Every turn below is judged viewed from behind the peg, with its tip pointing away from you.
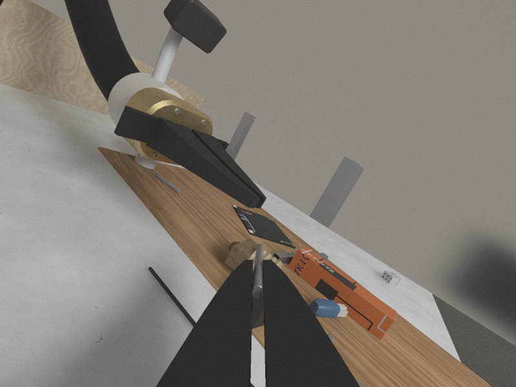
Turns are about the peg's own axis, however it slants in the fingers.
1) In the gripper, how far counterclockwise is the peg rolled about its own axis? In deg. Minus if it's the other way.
-19
